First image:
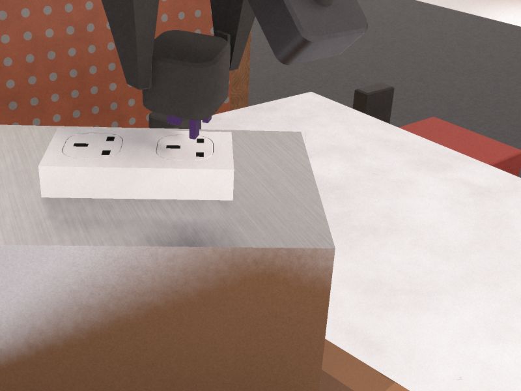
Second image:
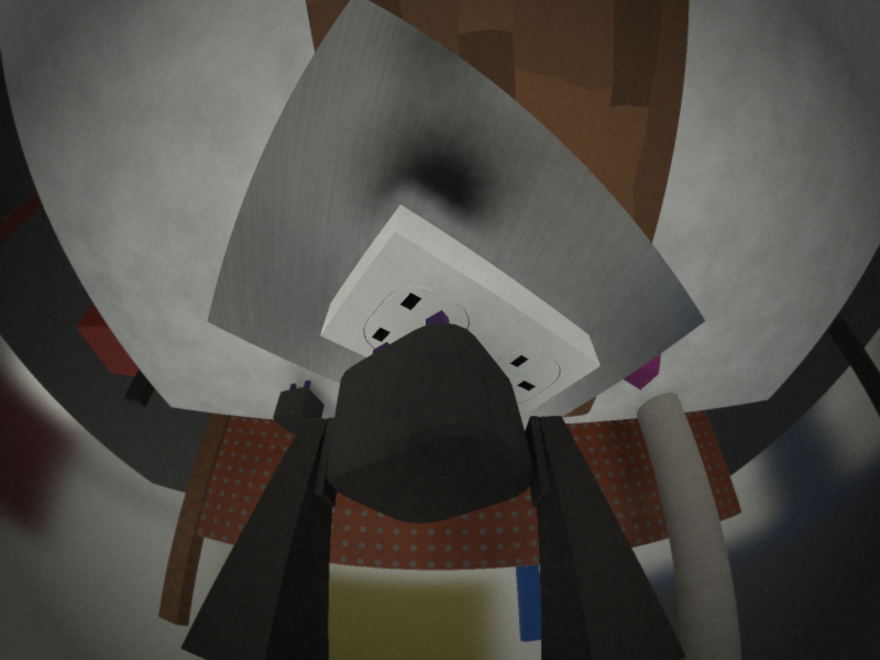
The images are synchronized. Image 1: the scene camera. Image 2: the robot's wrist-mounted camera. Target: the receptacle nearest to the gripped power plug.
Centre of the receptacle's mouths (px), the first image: [185, 147]
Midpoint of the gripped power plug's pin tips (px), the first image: [186, 125]
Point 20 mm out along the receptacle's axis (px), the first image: [185, 117]
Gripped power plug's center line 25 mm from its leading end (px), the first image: [186, 88]
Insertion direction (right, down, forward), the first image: [-0.05, 0.89, 0.46]
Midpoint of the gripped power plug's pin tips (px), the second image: [425, 350]
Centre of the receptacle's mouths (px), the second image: [415, 329]
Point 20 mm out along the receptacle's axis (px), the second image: [412, 368]
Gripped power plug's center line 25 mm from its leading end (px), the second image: [429, 407]
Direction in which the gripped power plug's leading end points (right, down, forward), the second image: [-0.07, -0.63, 0.77]
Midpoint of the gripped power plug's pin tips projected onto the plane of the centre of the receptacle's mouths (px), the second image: [426, 314]
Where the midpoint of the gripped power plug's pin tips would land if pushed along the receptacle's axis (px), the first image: [186, 153]

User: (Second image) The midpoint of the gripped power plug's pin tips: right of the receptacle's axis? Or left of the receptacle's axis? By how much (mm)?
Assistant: 4.2 mm right

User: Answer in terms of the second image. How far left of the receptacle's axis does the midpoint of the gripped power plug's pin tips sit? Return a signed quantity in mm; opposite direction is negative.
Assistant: -4.2

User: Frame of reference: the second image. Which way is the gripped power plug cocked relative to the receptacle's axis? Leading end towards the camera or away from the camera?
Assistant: Away

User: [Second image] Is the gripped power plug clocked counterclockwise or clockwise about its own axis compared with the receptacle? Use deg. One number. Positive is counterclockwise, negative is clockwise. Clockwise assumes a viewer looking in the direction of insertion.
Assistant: -20

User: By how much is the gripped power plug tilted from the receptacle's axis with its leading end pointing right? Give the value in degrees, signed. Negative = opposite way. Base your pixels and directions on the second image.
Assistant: -3

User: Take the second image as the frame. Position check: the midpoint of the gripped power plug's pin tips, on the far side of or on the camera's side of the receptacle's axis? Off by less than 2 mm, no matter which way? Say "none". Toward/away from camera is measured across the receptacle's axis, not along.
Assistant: Camera's side

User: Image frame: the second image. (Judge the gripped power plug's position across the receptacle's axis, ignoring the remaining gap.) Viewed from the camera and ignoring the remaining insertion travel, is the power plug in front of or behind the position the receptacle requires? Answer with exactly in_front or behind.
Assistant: in_front

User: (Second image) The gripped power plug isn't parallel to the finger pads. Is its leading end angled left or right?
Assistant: Left

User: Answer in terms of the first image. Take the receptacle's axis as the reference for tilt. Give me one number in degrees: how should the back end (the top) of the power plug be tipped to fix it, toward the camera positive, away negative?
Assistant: -7°
